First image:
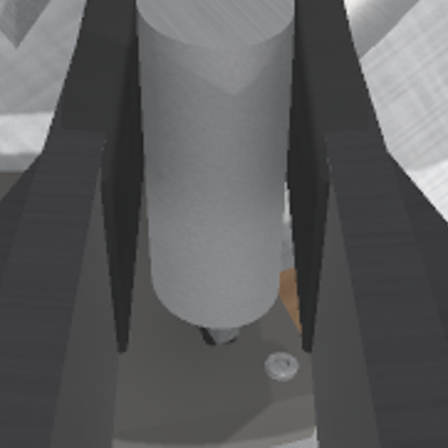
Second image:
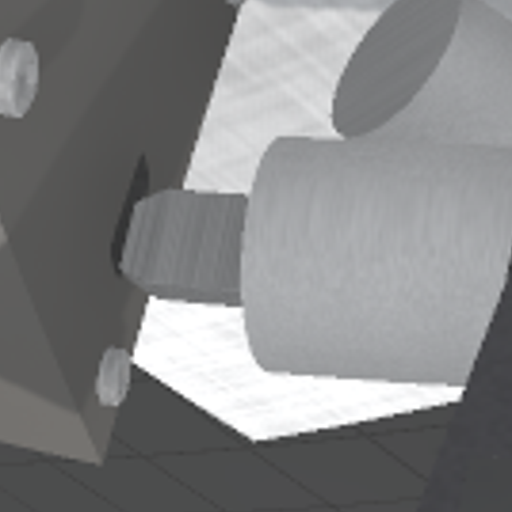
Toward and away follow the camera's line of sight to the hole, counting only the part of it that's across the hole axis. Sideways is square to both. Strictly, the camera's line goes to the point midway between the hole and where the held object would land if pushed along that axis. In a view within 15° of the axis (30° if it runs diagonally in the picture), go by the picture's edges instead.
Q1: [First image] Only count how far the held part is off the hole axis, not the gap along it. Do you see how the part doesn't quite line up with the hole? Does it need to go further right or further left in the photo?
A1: It needs to go further left.
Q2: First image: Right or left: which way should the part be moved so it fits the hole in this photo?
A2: left
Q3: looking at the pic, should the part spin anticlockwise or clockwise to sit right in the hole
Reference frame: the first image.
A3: clockwise
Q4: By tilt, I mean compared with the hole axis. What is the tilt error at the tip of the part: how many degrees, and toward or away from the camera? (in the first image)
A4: 4° away from the camera
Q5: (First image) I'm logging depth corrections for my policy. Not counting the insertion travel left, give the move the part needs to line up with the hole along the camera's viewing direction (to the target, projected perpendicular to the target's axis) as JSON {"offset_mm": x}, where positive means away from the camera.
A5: {"offset_mm": 2.5}
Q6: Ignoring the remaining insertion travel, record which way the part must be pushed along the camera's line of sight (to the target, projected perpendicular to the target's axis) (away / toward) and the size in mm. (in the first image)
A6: Away, 2.5 mm
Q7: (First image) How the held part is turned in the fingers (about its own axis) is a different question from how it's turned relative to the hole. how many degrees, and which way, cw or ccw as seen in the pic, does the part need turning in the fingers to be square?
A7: 27° cw
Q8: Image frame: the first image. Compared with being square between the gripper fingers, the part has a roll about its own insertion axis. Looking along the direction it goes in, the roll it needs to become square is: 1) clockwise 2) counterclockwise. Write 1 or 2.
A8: 1
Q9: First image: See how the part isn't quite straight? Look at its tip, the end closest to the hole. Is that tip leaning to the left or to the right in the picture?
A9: Right
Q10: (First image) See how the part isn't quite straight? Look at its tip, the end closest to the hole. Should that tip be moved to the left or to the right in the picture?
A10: Left
